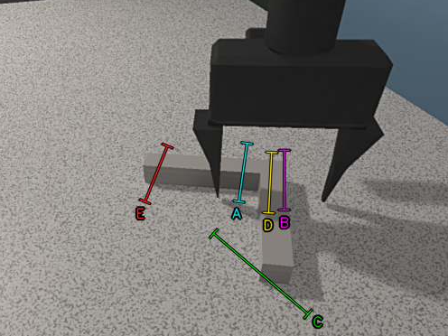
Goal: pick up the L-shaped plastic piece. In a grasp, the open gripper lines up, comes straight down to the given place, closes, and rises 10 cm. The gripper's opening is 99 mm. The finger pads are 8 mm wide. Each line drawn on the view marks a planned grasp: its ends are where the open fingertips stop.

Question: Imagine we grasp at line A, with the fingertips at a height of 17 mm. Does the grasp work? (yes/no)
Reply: yes
